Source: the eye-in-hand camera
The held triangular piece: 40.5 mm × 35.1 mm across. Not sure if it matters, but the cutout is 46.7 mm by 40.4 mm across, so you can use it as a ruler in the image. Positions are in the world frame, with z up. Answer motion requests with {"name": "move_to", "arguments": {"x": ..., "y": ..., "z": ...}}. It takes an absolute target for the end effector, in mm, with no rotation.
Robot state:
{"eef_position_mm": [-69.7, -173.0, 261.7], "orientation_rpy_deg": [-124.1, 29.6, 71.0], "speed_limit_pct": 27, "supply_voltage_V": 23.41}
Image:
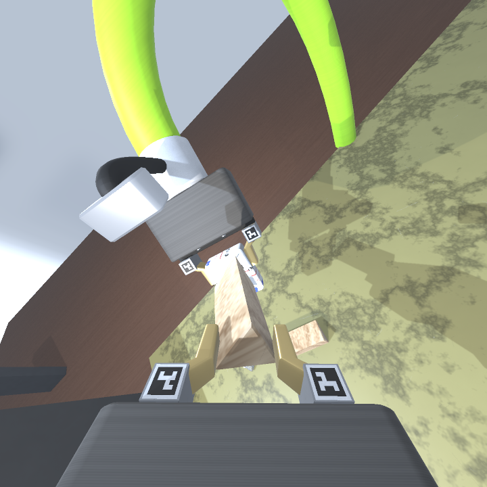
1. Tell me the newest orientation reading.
[-124.1, 29.6, 71.0]
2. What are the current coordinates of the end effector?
[-69.7, -173.0, 261.7]
